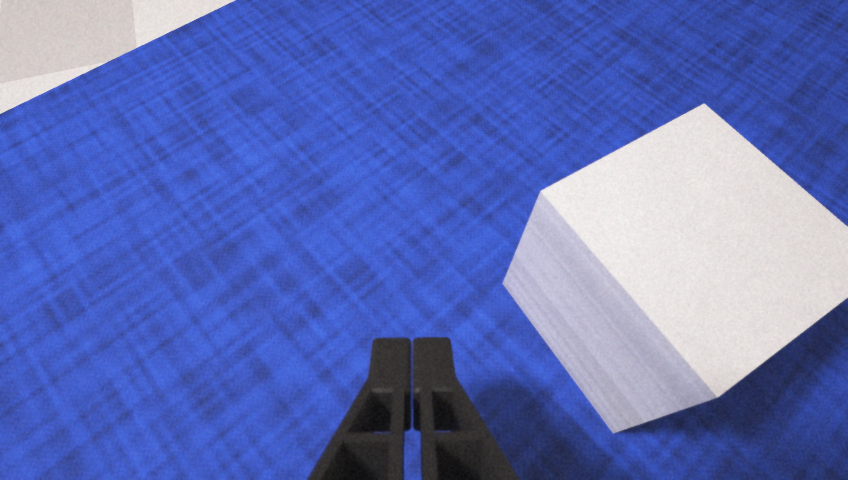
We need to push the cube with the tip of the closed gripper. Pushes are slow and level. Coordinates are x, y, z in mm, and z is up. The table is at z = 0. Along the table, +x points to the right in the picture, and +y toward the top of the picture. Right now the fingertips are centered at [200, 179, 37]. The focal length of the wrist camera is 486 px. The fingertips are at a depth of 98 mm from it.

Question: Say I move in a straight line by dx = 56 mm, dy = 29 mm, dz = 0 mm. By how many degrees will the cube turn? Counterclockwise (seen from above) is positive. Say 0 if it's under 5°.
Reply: -17

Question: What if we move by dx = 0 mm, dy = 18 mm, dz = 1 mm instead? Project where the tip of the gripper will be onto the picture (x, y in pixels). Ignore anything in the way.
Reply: [411, 270]

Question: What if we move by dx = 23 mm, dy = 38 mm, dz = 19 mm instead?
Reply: [525, 148]

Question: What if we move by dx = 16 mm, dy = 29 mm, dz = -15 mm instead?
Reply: [475, 259]
